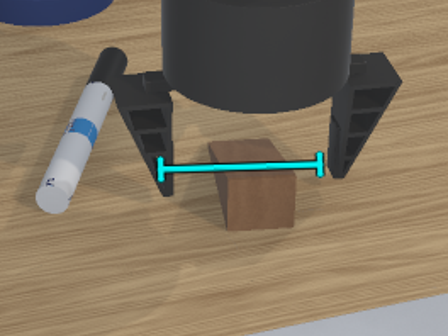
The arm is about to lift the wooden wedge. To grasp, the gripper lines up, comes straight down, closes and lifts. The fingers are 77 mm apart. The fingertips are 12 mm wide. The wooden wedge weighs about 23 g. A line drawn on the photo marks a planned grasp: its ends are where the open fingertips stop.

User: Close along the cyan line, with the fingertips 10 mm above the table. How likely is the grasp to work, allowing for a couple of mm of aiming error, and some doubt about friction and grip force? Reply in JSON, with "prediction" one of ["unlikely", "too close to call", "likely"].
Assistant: {"prediction": "likely"}
